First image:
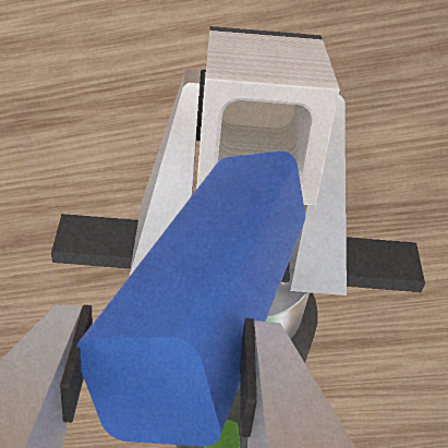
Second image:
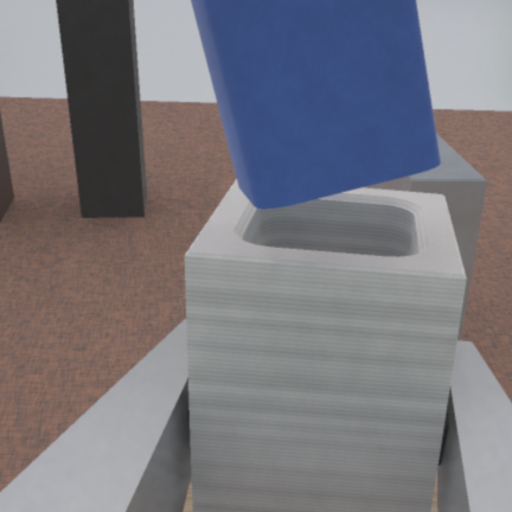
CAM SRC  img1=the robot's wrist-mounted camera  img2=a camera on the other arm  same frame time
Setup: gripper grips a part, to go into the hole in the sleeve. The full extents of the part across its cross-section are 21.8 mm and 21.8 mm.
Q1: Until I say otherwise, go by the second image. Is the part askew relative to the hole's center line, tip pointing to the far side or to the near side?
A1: Near side
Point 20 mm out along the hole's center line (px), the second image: (344, 67)
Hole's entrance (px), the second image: (334, 218)
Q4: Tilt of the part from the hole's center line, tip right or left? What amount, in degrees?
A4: Right, 15.2°
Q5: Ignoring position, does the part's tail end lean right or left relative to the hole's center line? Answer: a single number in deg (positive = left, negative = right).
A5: 15.2
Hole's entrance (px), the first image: (263, 146)
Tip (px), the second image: (333, 175)
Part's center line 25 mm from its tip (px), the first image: (235, 237)
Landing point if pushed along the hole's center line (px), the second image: (329, 242)
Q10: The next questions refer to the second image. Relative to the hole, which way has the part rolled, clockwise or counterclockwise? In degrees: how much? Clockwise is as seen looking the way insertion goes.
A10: Counterclockwise, 18.3°
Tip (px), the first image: (260, 194)
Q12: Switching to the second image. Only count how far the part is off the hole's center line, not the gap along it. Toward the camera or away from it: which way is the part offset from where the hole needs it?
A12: Toward
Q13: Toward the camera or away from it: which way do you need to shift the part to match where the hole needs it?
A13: Away
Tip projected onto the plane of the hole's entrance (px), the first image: (258, 178)
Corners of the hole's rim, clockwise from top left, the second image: (263, 188), (414, 200), (421, 256), (235, 241)
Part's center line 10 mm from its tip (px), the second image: (316, 90)
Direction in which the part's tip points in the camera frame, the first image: [0.31, -0.51, 0.81]
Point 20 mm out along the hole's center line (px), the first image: (266, 183)
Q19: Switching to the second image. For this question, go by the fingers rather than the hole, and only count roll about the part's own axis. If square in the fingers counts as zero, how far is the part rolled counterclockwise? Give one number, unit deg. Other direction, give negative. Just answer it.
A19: 17.7
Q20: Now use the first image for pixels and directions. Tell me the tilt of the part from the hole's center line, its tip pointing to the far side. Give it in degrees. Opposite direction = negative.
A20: 7.0
